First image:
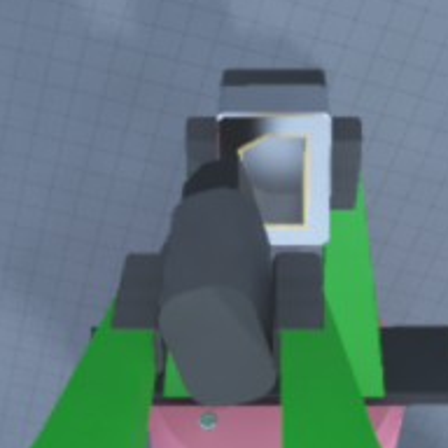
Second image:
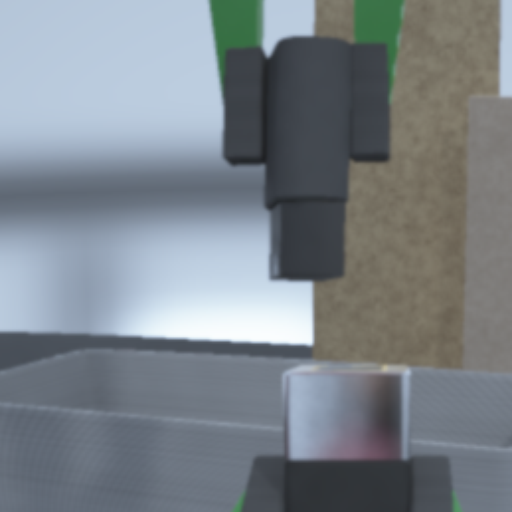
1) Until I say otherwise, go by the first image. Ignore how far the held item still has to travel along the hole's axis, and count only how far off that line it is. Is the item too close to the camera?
Yes.
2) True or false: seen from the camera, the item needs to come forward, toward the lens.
False
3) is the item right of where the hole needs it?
no
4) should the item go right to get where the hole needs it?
yes
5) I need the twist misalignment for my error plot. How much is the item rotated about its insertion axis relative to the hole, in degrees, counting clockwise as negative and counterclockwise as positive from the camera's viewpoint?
16.6°
